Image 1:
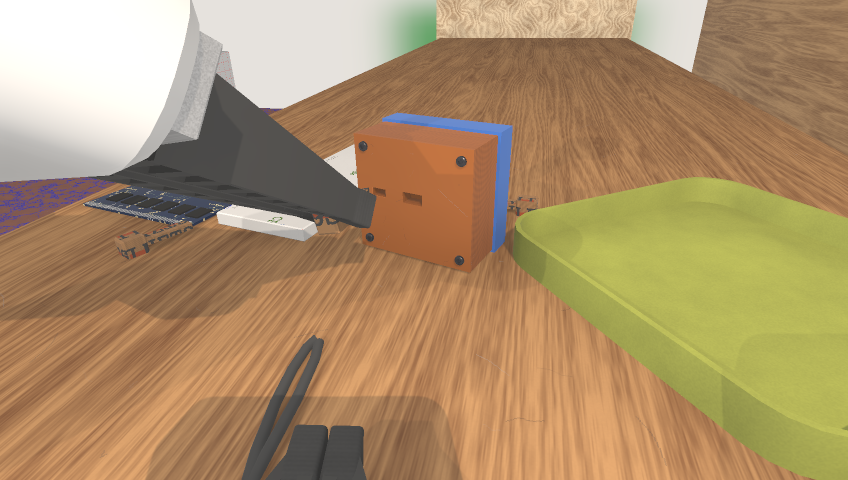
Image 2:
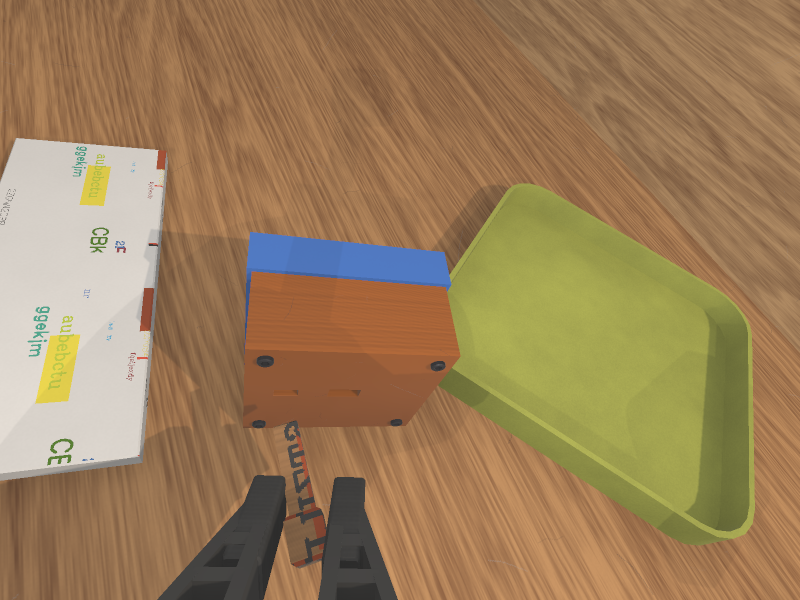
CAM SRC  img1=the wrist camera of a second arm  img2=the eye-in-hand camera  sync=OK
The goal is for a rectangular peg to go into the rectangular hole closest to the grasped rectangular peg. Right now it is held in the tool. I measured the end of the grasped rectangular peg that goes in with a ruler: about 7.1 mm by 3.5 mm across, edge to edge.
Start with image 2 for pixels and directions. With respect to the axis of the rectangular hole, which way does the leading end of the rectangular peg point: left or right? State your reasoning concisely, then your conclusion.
Leading end at x=285, y=424
30 mm back along its center line: x=307, y=531
If it were straight, that would be at x=282, y=536
The difference has a component of 24.8 px right
At about 3.92 px/mm, that's 24.8 / 3.92 = 6.3 mm
Its back end leans asin(6.3 / 30) = 12° that way, so its leading end points left
Final answer: Left
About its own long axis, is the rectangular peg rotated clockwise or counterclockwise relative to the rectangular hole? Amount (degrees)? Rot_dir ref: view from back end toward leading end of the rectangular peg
13° counterclockwise
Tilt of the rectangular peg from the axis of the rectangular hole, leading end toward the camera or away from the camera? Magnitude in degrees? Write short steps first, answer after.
If it were straight, the rectangular peg would be seen about 70° from end-on
It's seen about 70° from end-on
Its back end leans 70 - 70 = 0°
Final answer: 0°
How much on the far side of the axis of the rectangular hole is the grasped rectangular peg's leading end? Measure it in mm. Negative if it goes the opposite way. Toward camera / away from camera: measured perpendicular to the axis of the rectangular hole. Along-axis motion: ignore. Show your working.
Image 2: leading end at x=285, y=424, rectangular hole at x=285, y=392
Image 1: leading end at x=363, y=191, rectangular hole at x=379, y=192
Let g be the gap along the axis, d the offset away from image 2's camera, and s the offset to the right in image 2
s ≈ 0.2 mm
In image 2 it looks 9.4 mm out along the axis: 0.91 g + 0.41 d = 9.4
In image 1 it looks -3.8 mm across the axis (down is positive): 0.87 d + 0.49 s = -3.8
Solving: g = 12.3 mm, d = -4.5 mm
Final answer: -4.5
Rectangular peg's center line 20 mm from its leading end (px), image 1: x=344, y=207
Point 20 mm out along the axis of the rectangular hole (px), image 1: x=354, y=206
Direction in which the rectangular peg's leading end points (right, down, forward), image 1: [0.30, -0.43, 0.85]
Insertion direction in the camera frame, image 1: [0.50, -0.40, 0.77]
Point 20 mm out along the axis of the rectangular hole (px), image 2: x=283, y=455
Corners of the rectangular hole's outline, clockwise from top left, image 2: x=274, y=390, x=298, y=390, x=297, y=395, x=273, y=395
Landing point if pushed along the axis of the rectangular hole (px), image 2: x=286, y=386
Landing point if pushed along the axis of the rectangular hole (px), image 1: x=378, y=183
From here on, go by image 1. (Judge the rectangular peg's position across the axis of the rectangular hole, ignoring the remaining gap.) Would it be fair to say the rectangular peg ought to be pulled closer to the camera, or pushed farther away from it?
pushed
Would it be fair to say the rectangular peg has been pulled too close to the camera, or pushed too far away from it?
pulled
